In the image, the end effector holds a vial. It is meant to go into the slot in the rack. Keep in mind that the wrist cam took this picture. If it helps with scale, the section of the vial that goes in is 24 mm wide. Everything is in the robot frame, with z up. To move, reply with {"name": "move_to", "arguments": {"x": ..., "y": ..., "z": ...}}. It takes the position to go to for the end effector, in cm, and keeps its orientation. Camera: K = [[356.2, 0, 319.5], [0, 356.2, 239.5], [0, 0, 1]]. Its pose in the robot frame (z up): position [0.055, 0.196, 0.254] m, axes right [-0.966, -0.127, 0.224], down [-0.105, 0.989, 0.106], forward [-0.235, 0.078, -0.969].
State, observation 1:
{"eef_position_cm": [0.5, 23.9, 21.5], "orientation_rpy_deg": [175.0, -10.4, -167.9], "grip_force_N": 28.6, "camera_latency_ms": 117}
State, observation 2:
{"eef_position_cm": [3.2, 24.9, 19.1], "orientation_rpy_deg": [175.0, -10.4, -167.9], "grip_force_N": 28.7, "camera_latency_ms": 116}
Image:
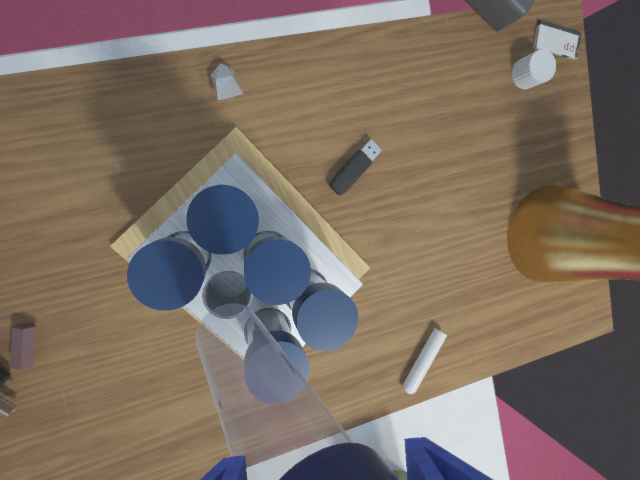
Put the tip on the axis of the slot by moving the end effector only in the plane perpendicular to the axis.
{"name": "move_to", "arguments": {"x": 3.4, "y": 25.2, "z": 19.1}}
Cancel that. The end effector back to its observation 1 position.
{"name": "move_to", "arguments": {"x": 0.5, "y": 23.9, "z": 21.5}}
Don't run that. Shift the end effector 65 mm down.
{"name": "move_to", "arguments": {"x": 3.2, "y": 24.9, "z": 12.6}}
